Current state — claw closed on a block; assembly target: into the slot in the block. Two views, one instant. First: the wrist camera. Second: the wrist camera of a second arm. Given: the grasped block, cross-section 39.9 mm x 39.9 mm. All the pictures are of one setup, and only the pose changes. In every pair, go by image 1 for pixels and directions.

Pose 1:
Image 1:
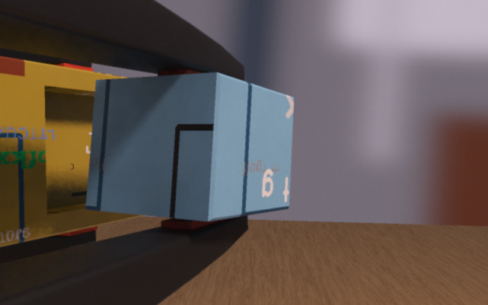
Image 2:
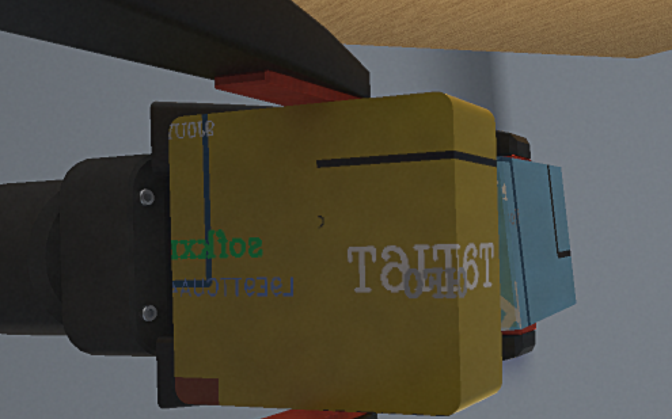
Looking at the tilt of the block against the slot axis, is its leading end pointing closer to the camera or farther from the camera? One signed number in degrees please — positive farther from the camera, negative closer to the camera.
3

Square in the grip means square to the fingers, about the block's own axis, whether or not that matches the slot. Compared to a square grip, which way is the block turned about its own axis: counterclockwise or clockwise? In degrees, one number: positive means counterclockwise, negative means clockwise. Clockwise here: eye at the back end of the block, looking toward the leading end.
-4

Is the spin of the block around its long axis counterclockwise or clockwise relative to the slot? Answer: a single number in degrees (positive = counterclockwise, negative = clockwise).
-4

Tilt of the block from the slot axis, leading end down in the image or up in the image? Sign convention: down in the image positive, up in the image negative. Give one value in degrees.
-2
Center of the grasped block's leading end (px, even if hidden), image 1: [144, 147]

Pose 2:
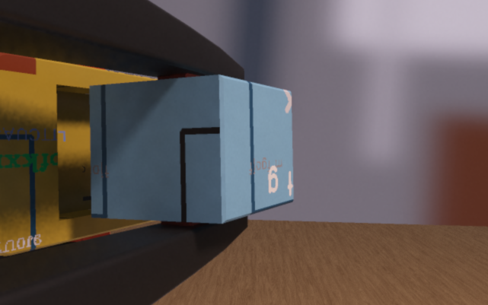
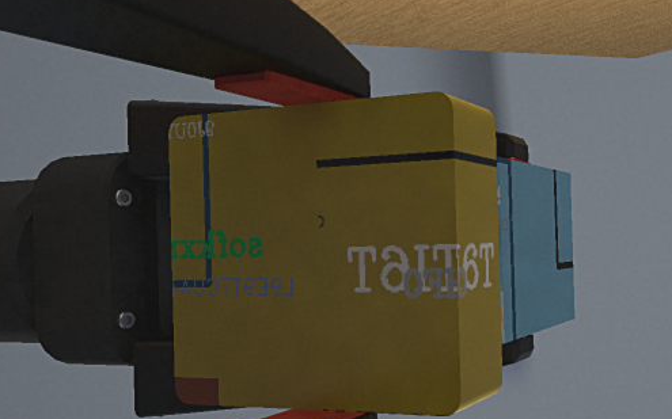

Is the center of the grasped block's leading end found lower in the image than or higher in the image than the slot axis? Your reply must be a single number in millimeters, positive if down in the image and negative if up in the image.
0.0

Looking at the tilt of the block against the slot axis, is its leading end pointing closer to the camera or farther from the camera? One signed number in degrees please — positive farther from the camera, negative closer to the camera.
0

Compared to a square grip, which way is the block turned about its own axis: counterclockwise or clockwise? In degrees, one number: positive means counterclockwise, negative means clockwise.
0

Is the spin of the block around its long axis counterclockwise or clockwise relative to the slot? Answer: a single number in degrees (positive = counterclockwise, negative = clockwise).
0

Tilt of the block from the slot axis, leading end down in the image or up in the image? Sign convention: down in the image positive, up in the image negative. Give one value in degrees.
0
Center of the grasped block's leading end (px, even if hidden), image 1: [142, 150]

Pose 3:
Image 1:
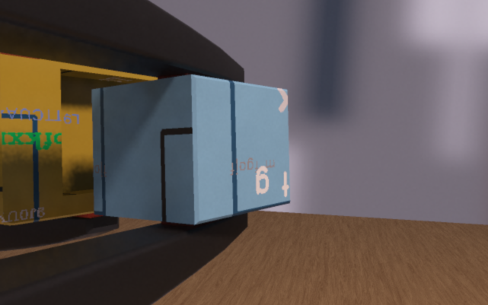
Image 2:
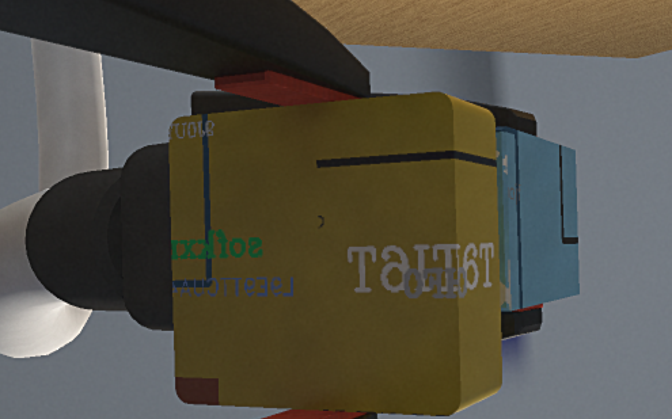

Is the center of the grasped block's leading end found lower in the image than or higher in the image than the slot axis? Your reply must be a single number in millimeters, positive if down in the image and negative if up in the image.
6.8

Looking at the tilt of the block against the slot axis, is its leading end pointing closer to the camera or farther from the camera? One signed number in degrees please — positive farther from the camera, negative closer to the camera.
0

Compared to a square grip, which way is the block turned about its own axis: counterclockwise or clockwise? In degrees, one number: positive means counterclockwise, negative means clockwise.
0

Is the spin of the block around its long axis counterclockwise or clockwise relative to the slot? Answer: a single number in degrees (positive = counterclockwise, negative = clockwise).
0

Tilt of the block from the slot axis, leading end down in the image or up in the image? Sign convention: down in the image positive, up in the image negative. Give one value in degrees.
0
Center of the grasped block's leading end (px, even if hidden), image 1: [149, 150]

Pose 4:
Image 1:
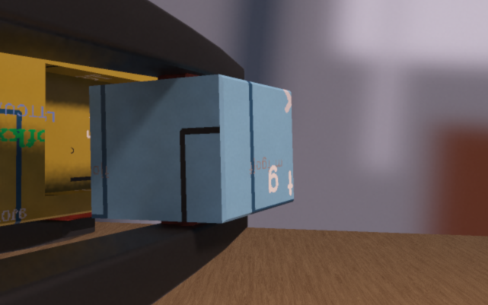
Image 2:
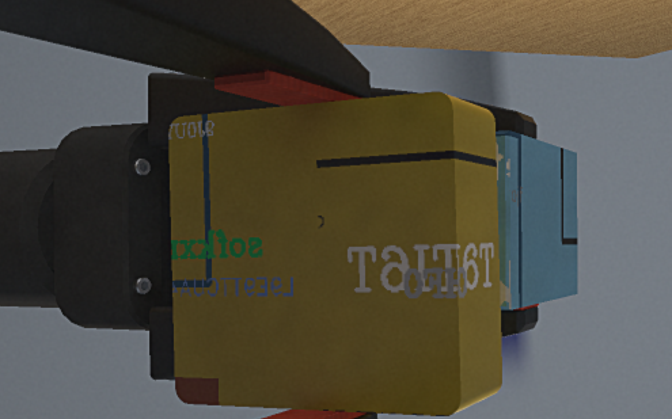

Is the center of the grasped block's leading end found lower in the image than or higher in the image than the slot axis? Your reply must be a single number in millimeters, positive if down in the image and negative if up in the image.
7.0

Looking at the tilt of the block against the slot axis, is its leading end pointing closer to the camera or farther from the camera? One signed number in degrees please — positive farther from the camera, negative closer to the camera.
0

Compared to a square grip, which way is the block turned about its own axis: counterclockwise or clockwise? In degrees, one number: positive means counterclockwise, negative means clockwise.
0

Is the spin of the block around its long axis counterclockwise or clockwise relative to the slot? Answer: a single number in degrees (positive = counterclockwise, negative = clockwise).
1

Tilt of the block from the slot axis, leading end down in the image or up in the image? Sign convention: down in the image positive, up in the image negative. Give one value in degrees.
0
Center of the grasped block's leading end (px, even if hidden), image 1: [142, 150]

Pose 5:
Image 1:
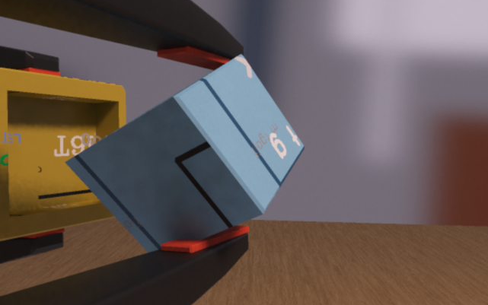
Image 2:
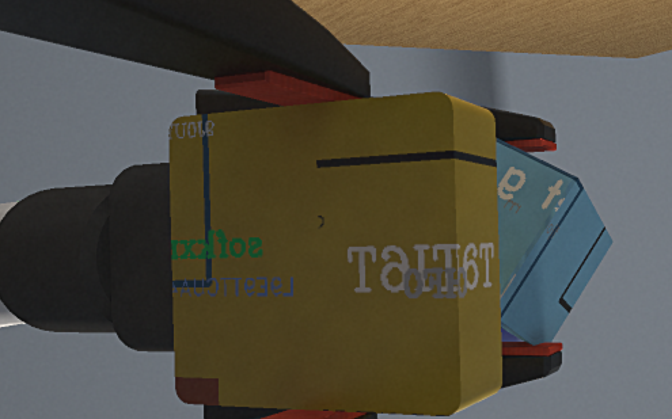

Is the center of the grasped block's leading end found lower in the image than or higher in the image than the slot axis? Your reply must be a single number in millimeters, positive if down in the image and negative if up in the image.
10.4

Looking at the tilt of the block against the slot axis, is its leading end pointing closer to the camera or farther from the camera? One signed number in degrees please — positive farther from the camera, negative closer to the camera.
6

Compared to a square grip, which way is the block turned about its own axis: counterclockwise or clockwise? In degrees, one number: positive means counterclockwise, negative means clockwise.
29

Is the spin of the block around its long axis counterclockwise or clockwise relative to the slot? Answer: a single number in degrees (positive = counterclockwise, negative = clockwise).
28

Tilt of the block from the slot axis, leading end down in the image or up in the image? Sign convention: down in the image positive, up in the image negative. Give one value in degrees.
20
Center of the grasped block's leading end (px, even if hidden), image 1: [150, 179]
